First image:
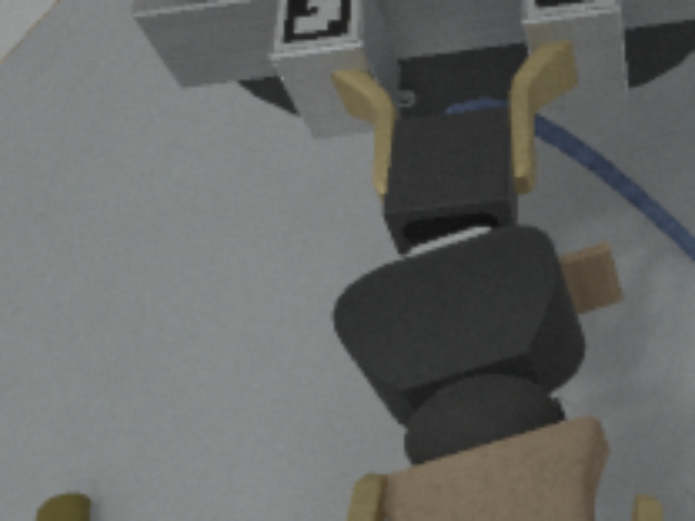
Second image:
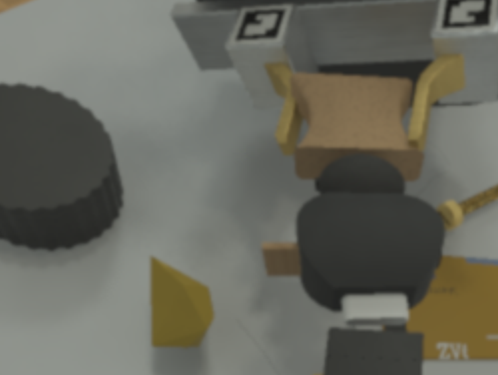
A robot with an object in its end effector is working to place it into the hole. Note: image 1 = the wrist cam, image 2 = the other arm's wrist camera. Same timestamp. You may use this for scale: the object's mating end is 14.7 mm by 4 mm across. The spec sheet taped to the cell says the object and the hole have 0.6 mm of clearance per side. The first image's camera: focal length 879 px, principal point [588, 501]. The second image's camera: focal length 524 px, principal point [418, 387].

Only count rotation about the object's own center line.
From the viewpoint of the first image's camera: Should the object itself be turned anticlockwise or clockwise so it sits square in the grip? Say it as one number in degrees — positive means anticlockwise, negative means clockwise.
-17
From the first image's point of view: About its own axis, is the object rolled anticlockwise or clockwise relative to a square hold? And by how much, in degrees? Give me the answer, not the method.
17° anticlockwise
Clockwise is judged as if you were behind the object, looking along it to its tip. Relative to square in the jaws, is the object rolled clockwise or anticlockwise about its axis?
anticlockwise
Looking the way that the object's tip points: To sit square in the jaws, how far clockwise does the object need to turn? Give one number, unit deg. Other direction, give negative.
17
